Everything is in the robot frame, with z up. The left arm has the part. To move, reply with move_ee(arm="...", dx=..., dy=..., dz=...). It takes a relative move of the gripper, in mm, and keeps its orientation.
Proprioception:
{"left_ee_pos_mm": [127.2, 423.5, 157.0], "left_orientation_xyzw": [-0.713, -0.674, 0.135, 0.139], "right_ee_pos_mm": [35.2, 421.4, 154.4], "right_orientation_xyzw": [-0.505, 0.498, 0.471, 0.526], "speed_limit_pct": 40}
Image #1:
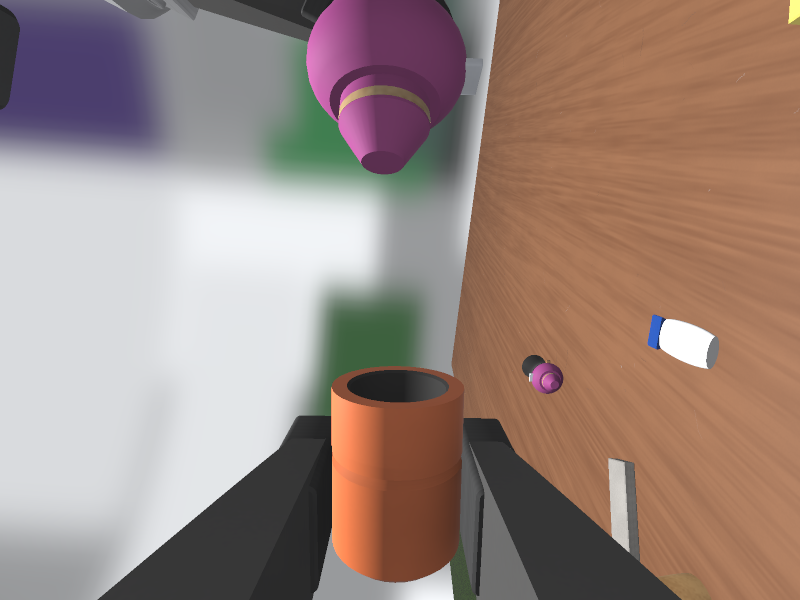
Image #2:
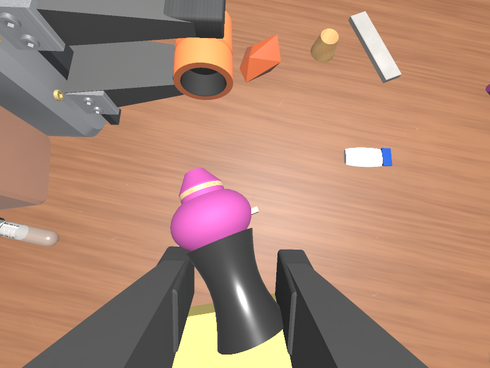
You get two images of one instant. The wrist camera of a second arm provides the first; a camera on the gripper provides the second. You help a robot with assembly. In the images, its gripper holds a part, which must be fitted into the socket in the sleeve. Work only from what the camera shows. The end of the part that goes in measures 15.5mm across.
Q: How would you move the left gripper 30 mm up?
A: move_ee(arm="left", dx=0.0, dy=0.0, dz=30.0)
